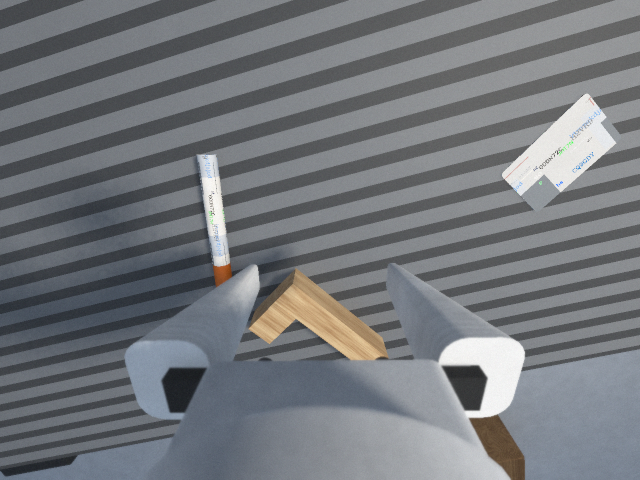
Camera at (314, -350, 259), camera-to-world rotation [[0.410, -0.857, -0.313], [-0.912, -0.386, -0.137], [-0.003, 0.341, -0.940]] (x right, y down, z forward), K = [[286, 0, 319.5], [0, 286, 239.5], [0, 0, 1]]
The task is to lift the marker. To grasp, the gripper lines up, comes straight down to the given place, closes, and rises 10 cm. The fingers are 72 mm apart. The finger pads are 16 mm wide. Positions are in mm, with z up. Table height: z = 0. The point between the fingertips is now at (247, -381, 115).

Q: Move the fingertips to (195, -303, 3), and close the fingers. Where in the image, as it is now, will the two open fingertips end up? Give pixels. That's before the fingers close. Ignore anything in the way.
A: (186, 236) and (261, 235)

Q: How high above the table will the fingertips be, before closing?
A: 3 mm

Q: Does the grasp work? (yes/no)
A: yes

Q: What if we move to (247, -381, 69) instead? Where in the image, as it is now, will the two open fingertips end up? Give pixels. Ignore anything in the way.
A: (271, 247) and (372, 246)

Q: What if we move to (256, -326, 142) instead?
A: (132, 242) and (297, 240)
